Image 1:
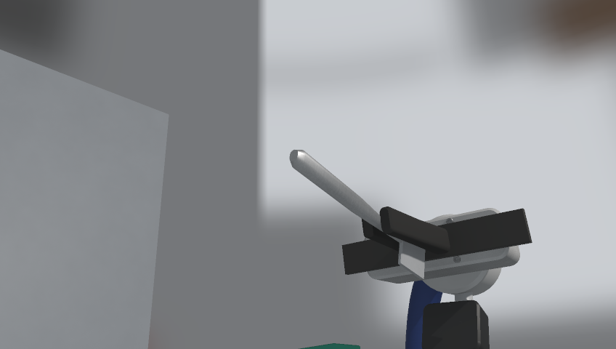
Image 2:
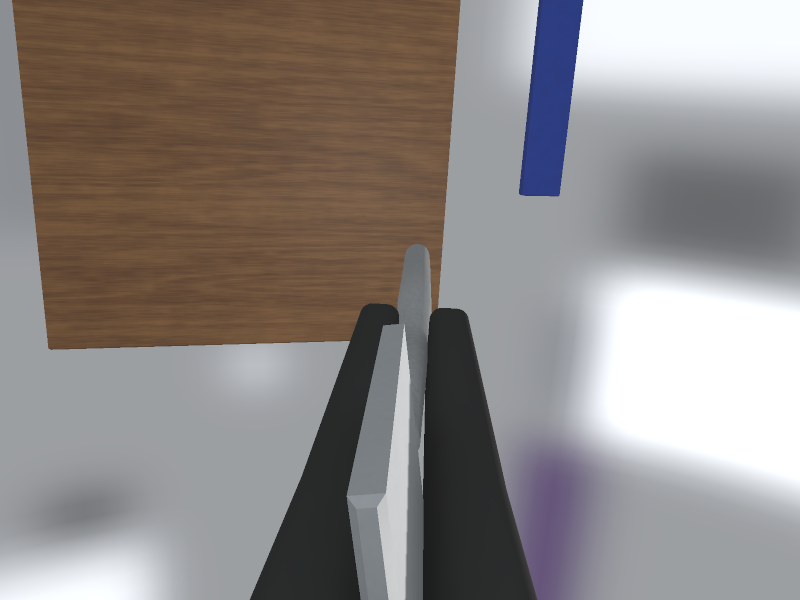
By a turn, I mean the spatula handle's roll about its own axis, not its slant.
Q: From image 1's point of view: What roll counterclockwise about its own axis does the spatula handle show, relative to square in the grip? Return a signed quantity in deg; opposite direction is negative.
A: -9
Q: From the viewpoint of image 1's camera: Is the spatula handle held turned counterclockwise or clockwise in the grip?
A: Clockwise
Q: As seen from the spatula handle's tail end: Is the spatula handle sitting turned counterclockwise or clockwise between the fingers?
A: Counterclockwise
